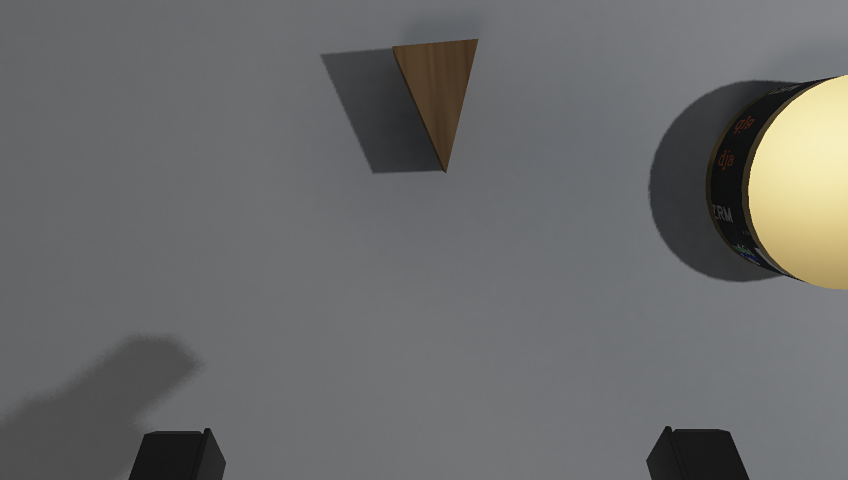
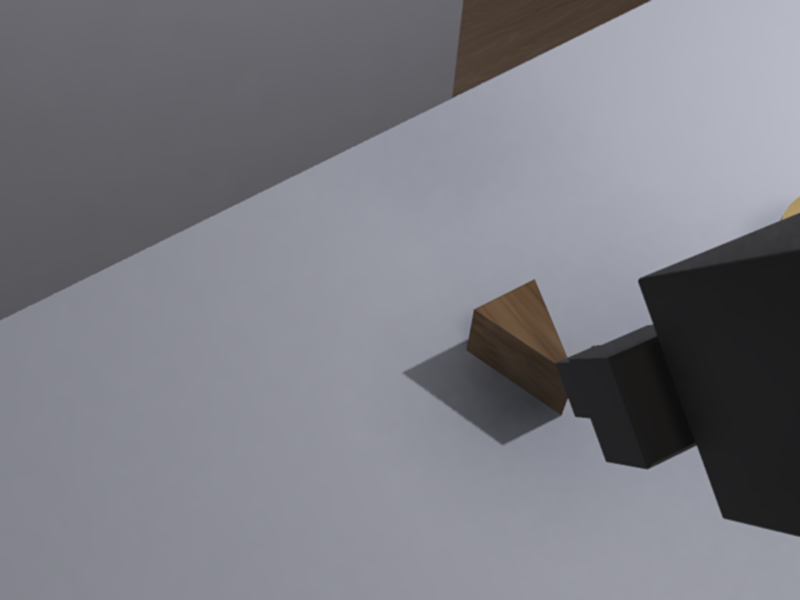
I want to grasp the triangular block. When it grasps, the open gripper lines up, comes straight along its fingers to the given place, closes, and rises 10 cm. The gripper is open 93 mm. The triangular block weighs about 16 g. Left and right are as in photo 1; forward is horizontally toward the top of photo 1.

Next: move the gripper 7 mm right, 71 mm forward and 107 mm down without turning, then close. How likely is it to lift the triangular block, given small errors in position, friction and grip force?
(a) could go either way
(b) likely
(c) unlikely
c
